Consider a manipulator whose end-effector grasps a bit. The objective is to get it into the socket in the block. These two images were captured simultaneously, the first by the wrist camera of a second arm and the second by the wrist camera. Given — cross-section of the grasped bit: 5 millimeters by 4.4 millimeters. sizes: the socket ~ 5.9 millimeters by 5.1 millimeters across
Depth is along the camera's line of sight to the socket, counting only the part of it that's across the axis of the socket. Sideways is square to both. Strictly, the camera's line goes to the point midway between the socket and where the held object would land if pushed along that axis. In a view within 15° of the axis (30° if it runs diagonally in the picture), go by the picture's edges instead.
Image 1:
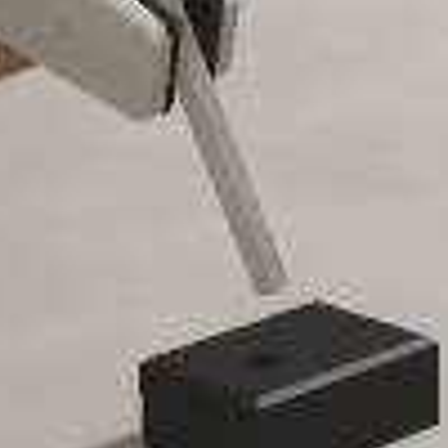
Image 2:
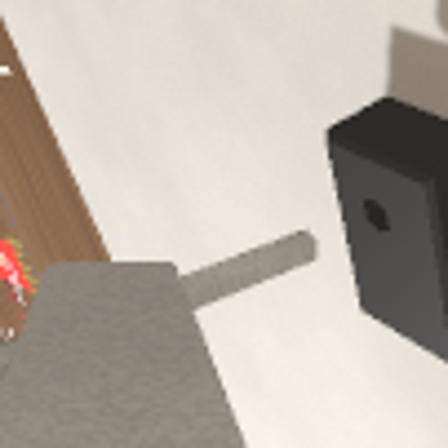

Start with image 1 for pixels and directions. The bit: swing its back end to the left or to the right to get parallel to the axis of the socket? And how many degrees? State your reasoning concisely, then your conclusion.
Tip at (272, 287)
30 mm back along its center line: (190, 76)
If it were straight, that would be at (264, 57)
The difference has a component of 74.3 px to the left
At about 8.14 px/mm, that's 74.3 / 8.14 = 9.1 mm
Its back end leans asin(9.1 / 30) = 18° that way, so its tip points to the right
Answer: Right, 18°
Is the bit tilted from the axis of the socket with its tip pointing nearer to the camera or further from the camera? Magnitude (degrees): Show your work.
If it were straight, the bit would be seen about 71° from end-on
It's seen about 68° from end-on
Its back end leans 71 - 68 = 3° nearer to the camera, so its tip points further from the camera
Answer: Further, 3°
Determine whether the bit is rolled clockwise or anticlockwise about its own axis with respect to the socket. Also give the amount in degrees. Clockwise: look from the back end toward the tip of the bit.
Hard to tell from this view: somewhere between 10° clockwise and 20° anticlockwise. A closer look or another angle would help.
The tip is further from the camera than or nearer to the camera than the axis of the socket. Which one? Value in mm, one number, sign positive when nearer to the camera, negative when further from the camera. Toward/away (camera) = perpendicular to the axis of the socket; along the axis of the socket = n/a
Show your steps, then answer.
Image 1: tip at (272, 287), socket at (263, 361)
Image 2: tip at (307, 245), socket at (376, 215)
Let g be the gap along the axis, d the offset away from image 1's camera, and s the offset to the right in image 1
s ≈ 1.5 mm
In image 1 it looks 9.3 mm out along the axis: 0.93 g + 0.36 d = 9.3
In image 2 it looks -1.5 mm across the axis (down is positive): 0.98 d + 0.18 s = -1.5
Solving: g = 10.7 mm, d = -1.8 mm
Answer: 1.8
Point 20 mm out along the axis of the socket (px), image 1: (257, 213)
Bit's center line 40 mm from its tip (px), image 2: (71, 338)
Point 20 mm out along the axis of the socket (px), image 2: (263, 284)
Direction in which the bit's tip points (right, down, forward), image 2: [0.80, -0.21, 0.56]
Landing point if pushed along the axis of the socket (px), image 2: (365, 210)
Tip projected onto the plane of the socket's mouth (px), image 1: (275, 365)
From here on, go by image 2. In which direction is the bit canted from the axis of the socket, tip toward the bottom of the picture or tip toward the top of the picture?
Down
